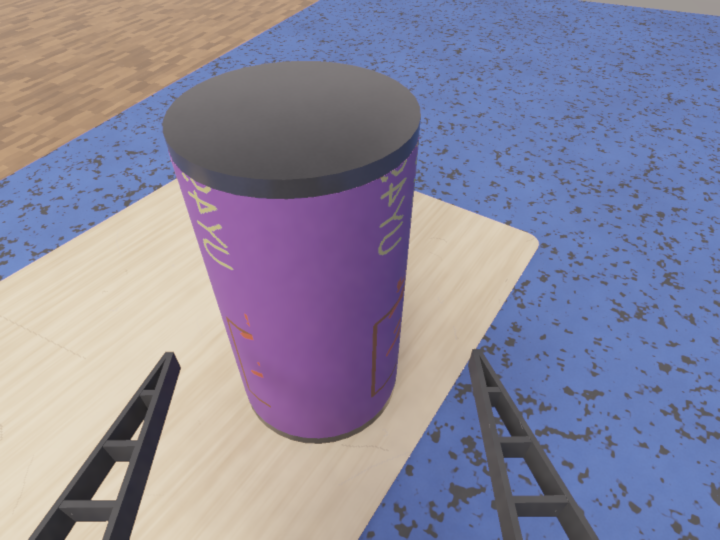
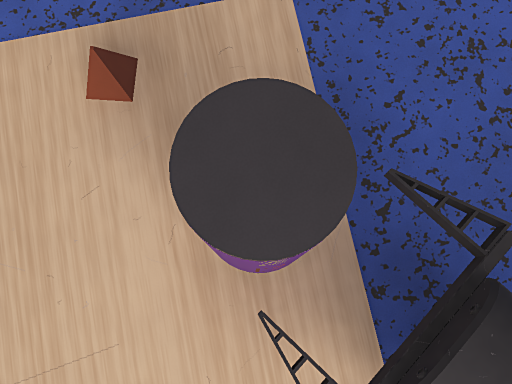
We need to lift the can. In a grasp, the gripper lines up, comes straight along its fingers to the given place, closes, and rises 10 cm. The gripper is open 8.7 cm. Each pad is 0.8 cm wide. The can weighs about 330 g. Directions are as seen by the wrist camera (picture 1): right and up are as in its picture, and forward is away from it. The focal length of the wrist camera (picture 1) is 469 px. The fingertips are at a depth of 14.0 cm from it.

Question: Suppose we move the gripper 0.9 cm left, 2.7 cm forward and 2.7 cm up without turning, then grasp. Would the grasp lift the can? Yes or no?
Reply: Yes
